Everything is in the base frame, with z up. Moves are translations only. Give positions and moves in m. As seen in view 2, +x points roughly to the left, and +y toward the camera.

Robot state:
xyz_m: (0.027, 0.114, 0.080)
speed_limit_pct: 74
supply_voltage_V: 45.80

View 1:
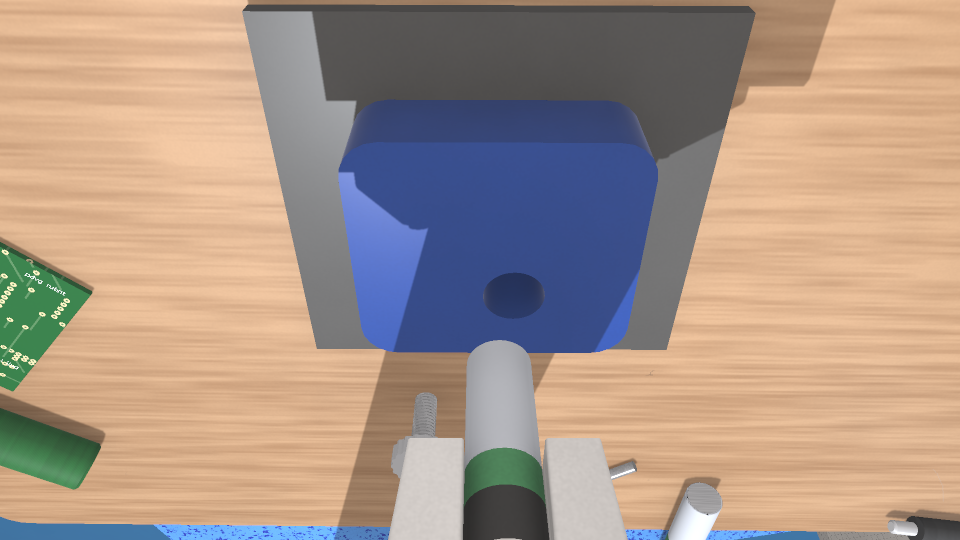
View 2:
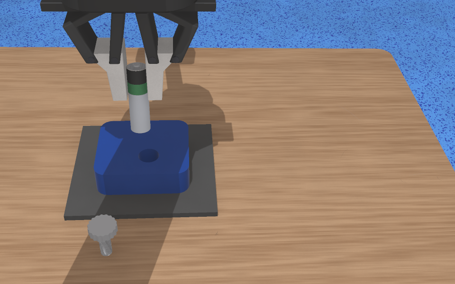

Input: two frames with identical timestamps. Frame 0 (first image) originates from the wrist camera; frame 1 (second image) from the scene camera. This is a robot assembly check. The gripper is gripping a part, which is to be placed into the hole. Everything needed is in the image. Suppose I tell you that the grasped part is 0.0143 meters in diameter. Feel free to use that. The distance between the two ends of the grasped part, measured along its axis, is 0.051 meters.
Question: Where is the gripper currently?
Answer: (0.027, 0.114, 0.080)

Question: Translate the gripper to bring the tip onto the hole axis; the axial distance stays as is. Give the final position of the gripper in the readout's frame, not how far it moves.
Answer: (0.023, 0.116, 0.080)

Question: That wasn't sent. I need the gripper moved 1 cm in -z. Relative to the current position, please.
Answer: (0.000, 0.000, -0.010)
